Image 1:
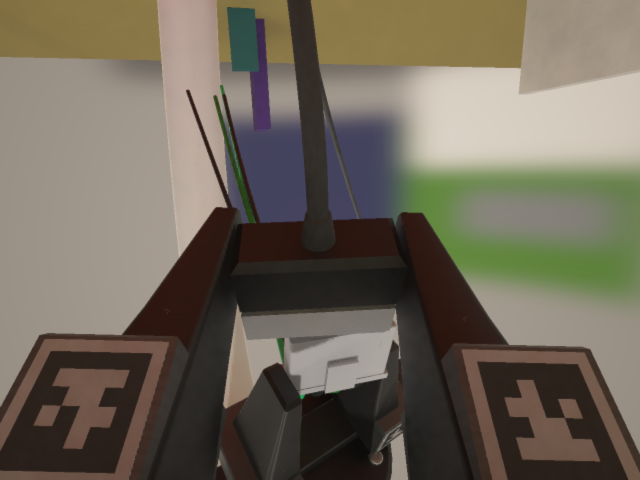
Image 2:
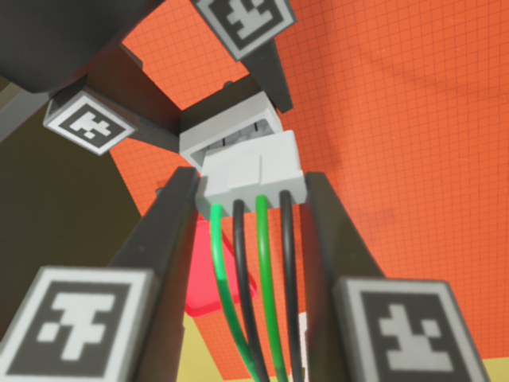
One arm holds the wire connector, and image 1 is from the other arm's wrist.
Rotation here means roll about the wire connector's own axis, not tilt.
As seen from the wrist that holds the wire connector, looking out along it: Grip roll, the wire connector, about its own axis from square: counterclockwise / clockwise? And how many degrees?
19 deg counterclockwise

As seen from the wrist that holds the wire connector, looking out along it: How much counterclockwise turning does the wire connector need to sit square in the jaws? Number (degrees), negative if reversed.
-19

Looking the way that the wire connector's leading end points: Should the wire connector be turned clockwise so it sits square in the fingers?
Yes

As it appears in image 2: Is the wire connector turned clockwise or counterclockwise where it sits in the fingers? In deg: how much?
19 deg counterclockwise
